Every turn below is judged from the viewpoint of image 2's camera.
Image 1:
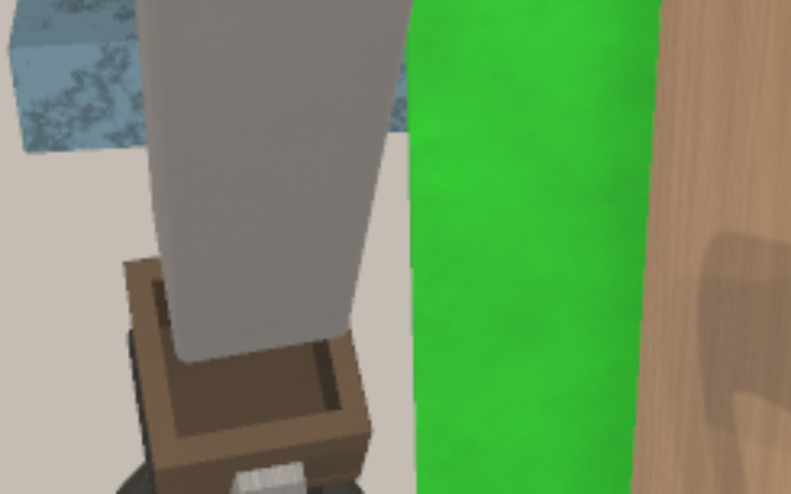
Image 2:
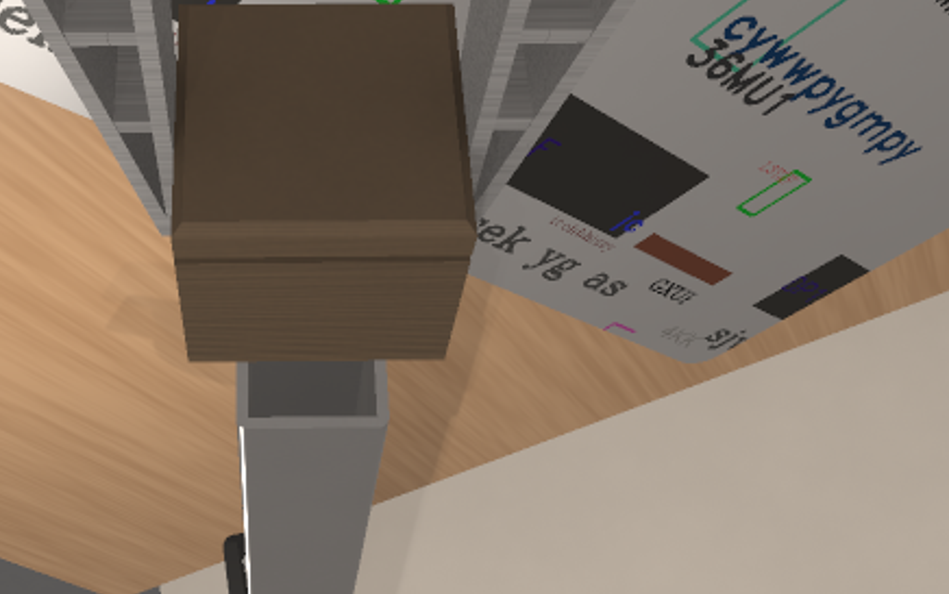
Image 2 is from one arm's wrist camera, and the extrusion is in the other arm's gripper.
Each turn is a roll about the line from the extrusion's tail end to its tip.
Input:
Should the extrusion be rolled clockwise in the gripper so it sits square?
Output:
no
